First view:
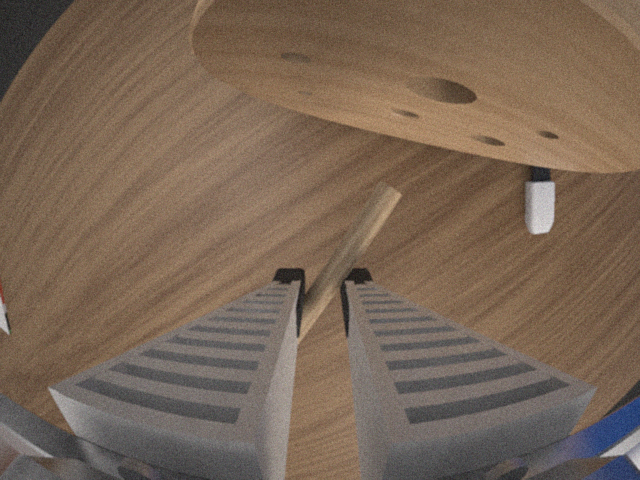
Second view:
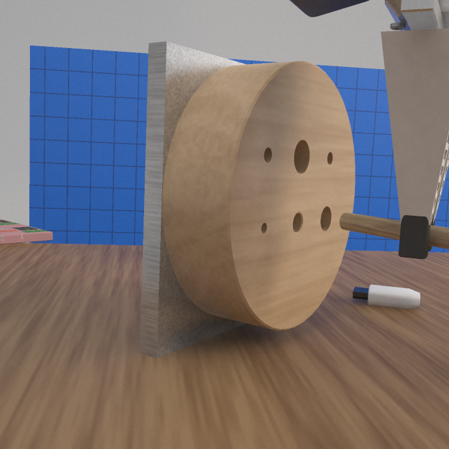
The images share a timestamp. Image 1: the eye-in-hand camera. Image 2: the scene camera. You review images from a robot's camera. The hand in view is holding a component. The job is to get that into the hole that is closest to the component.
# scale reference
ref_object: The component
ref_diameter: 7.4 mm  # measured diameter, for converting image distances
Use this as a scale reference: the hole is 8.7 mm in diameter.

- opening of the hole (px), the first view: (403, 114)
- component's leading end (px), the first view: (391, 188)
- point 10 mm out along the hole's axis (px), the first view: (397, 146)
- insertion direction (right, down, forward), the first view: [0.19, -0.96, -0.23]
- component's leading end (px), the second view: (345, 221)
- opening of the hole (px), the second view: (298, 223)
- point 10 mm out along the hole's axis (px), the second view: (318, 225)
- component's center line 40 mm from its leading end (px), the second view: (425, 234)
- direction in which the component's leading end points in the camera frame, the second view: [-0.55, -0.13, 0.82]
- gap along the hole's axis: 22.4 mm
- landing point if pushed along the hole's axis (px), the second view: (298, 216)
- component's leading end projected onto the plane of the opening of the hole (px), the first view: (406, 112)
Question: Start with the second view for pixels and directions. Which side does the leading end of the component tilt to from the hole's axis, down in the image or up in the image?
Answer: up
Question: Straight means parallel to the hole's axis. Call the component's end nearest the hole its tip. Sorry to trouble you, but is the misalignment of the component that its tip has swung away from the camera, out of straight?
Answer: Yes
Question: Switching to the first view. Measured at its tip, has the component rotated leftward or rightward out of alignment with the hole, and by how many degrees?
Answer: Rightward, 21°
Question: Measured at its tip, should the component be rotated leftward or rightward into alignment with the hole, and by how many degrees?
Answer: Leftward, 21°
